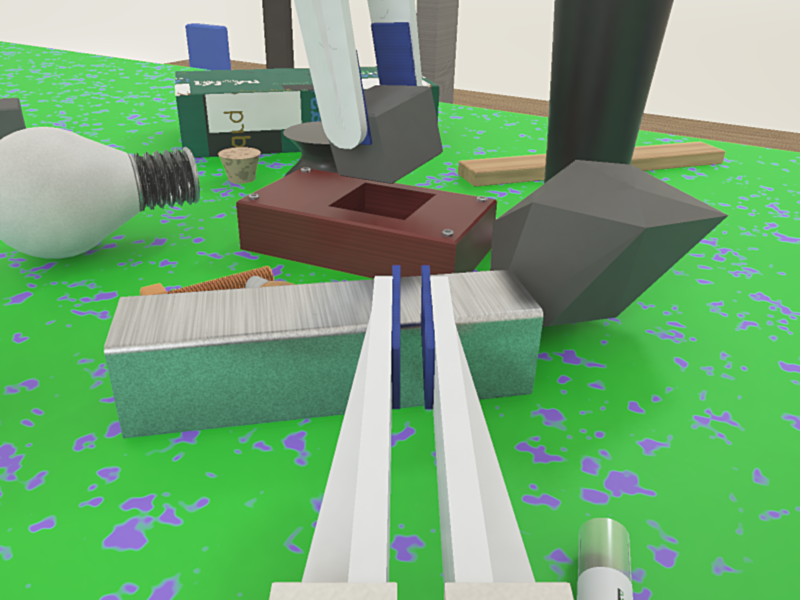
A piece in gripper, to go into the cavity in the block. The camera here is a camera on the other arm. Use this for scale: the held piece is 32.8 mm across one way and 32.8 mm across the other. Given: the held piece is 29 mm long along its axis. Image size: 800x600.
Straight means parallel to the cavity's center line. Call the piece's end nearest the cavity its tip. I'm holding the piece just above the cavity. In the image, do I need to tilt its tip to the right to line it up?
No
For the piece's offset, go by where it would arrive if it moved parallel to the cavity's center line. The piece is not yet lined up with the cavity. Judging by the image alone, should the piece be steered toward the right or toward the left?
Toward the left
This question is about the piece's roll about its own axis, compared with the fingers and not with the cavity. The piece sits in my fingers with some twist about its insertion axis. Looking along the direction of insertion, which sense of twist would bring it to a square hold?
Counterclockwise
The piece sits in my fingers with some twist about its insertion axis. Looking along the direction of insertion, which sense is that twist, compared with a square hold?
Clockwise
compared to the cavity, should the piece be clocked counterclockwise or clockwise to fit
counterclockwise
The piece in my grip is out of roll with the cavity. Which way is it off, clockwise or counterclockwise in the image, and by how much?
Clockwise, by 20°.
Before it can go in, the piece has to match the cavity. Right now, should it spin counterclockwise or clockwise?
counterclockwise
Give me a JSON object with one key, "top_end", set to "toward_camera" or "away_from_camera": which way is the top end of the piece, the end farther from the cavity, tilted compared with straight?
{"top_end": "toward_camera"}
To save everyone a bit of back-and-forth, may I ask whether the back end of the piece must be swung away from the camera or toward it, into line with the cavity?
Away
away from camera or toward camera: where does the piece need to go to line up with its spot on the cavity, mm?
toward camera, 6 mm
